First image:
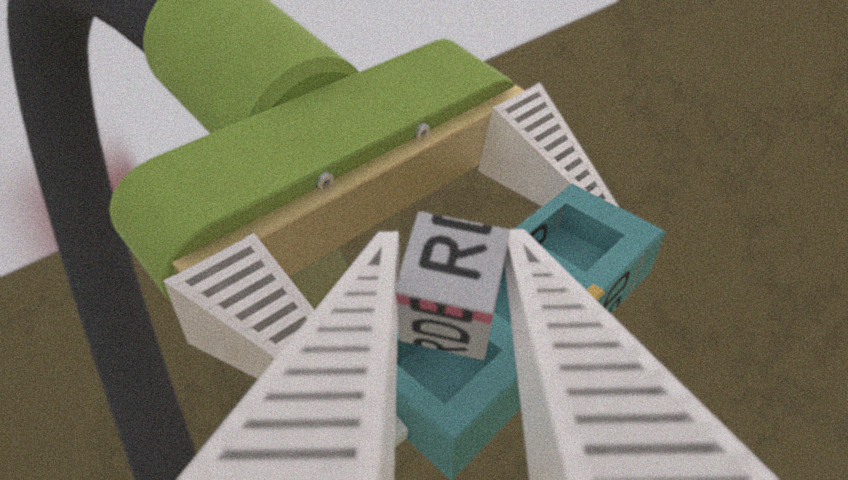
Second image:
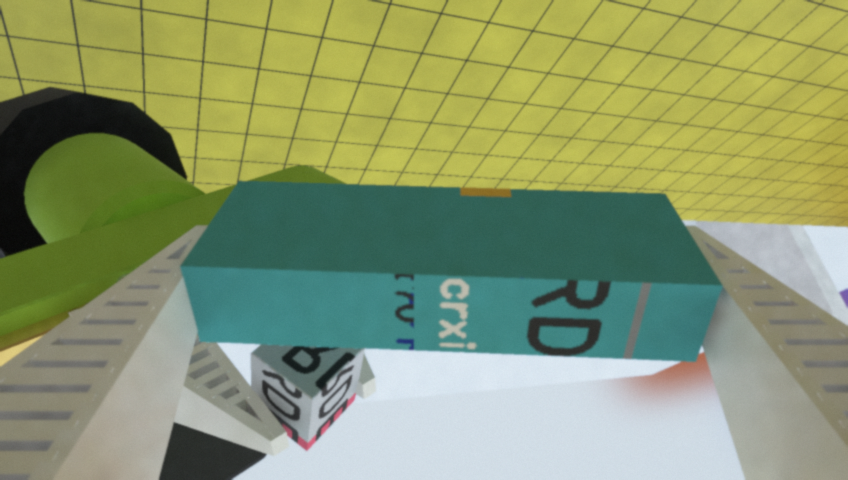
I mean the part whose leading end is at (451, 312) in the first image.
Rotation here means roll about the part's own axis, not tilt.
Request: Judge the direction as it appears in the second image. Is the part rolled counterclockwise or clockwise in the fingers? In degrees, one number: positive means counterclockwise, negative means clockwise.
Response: 15
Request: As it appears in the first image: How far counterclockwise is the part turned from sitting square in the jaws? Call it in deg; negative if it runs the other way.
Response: -15
